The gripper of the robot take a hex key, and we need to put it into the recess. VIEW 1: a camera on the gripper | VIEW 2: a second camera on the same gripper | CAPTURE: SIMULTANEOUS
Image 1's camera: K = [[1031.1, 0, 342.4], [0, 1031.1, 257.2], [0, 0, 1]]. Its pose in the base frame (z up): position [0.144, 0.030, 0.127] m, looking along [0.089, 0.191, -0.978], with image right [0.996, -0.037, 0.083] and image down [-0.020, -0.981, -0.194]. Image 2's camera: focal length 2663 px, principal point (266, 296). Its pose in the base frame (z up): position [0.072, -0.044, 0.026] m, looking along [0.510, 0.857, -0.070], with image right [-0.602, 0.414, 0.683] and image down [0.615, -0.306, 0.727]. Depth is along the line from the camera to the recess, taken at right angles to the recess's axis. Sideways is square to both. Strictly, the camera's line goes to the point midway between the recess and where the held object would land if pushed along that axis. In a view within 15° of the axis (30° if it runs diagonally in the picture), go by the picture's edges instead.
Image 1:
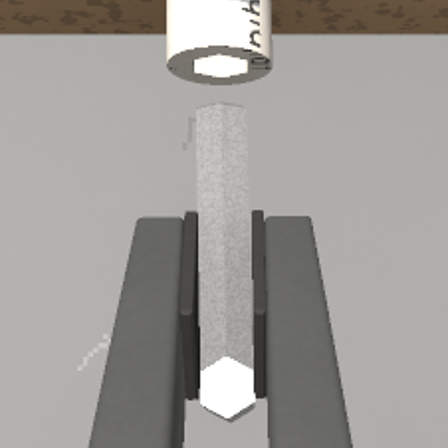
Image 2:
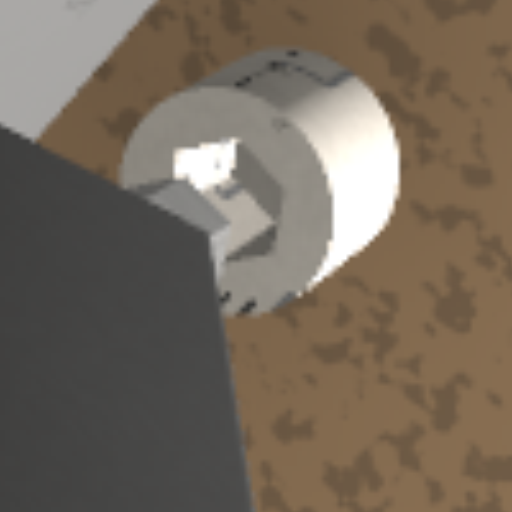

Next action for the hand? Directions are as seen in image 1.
It's lined up and straight, so push it straight in.
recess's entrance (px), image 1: (220, 66)
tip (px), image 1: (221, 110)
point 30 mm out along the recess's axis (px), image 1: (223, 320)
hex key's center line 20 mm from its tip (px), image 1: (225, 279)
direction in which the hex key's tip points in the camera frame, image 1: [-0.04, -0.98, 0.19]
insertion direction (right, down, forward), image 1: [-0.04, -0.98, 0.19]
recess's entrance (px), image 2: (224, 202)
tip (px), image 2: (178, 233)
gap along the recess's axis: 5 mm
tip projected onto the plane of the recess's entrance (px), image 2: (223, 203)
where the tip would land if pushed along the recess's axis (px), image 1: (220, 66)
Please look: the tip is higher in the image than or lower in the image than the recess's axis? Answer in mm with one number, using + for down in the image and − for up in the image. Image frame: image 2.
0
